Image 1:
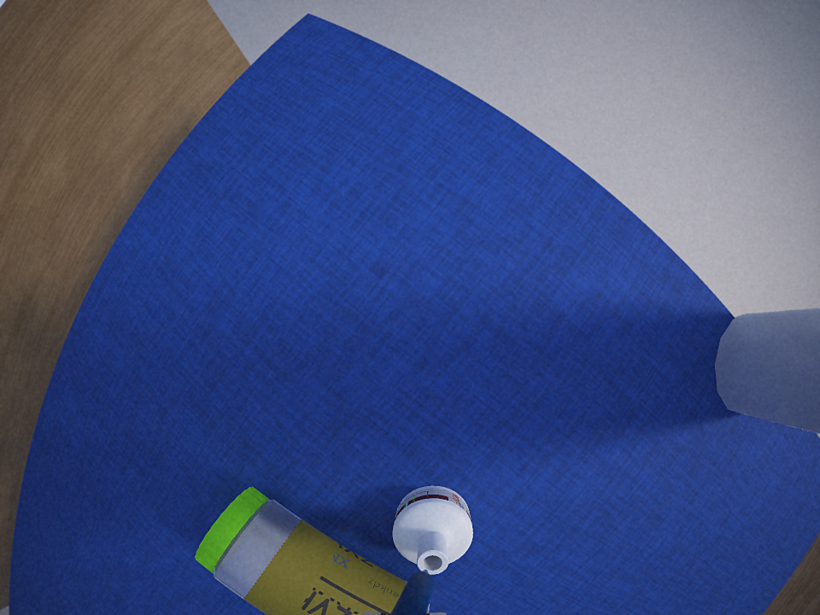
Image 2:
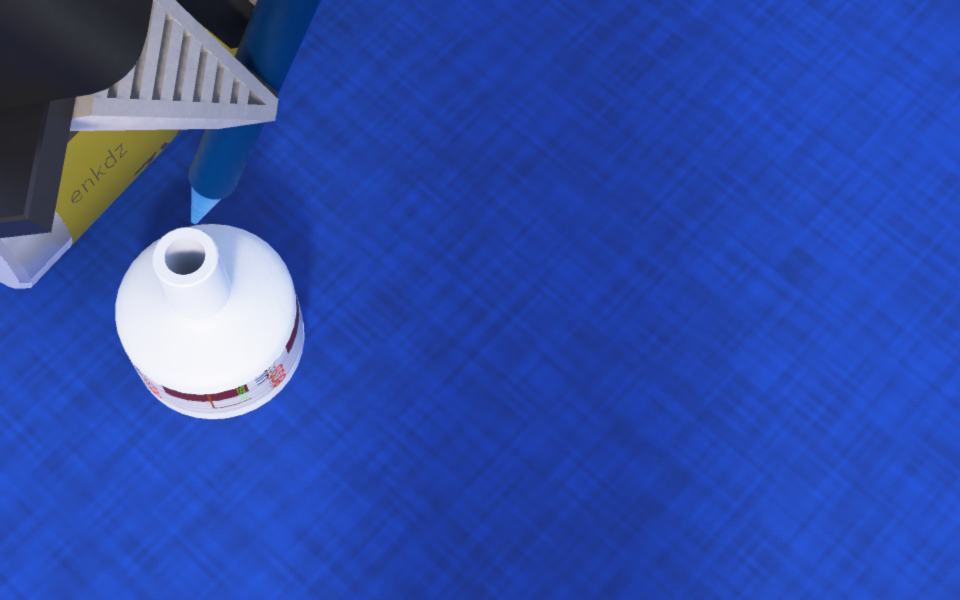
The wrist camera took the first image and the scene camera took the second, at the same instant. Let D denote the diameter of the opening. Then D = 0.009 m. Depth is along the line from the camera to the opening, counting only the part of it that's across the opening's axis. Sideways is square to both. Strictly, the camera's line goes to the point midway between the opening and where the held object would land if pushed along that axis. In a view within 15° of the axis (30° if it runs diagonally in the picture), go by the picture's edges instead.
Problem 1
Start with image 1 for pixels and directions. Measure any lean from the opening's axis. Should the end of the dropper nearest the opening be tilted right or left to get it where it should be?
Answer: left
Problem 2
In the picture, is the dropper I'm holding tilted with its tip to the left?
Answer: No
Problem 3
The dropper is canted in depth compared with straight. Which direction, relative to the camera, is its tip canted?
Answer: Away from the camera
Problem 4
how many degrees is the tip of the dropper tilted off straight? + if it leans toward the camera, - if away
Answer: -20°
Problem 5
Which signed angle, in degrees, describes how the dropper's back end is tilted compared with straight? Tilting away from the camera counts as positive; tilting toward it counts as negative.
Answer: -20°
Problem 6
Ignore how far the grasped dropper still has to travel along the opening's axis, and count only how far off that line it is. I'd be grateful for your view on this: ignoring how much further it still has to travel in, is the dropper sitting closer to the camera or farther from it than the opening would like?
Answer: closer
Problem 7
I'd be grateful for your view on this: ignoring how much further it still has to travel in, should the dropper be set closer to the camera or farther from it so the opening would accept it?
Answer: farther
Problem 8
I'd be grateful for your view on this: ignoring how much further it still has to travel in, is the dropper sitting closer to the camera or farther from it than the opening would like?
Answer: closer
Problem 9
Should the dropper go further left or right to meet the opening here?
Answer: right
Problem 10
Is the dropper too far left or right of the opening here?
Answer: left
